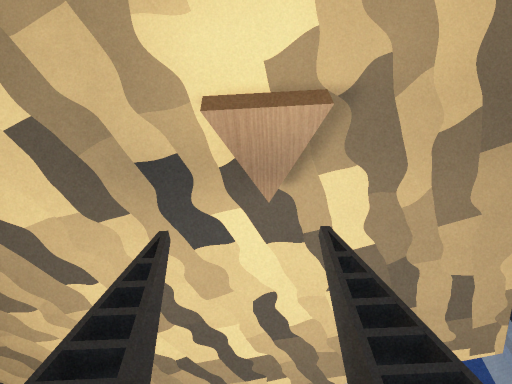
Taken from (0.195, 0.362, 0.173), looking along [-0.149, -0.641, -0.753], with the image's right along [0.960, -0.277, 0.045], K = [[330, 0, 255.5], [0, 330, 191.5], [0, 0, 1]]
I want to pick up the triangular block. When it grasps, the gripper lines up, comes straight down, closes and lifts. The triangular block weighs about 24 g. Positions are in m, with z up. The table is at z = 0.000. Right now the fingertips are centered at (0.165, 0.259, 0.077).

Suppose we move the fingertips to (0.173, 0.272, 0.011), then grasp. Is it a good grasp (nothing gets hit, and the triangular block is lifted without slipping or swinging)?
No.
